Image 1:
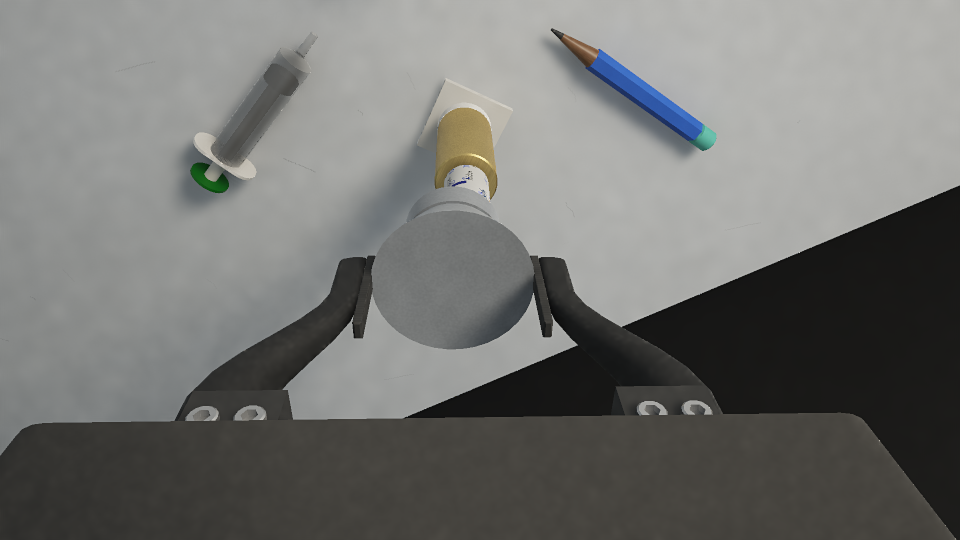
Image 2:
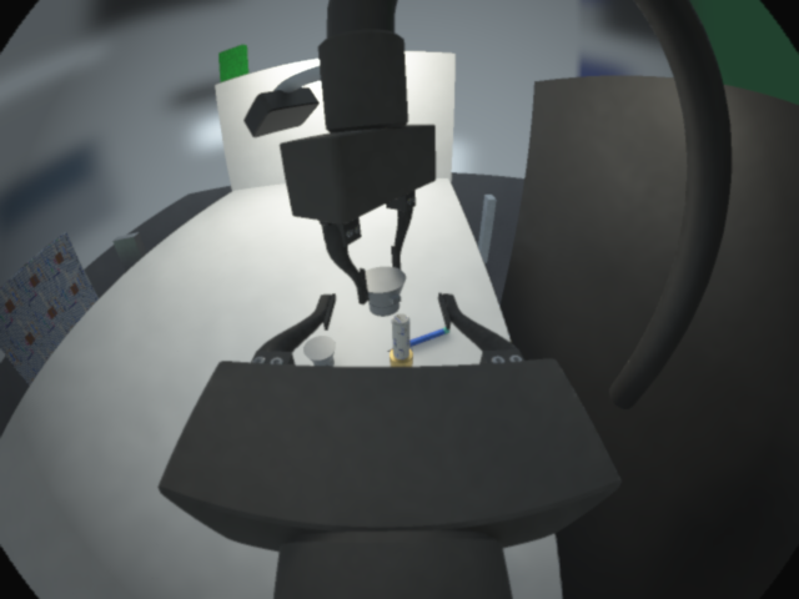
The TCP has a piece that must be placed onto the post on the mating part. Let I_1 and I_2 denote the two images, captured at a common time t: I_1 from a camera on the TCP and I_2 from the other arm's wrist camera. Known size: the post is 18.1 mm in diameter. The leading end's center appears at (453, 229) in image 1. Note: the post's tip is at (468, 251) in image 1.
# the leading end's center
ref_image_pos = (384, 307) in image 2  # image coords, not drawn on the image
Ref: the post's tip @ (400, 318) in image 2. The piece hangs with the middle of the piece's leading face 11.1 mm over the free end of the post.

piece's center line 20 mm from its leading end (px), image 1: (453, 262)
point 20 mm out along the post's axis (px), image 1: (469, 285)
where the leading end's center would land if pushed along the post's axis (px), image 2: (385, 316)
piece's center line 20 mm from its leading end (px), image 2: (382, 289)
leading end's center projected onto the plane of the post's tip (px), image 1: (453, 212)
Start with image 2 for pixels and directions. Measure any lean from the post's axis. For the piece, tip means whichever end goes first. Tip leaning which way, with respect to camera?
Toward the camera.
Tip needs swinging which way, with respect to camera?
Away from the camera.
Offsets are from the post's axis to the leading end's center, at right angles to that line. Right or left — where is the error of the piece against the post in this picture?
Left
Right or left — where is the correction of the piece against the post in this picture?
Right
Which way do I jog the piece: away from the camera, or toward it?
toward
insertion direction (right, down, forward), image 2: [0.01, 0.79, 0.61]
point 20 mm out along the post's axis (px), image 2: (400, 302)
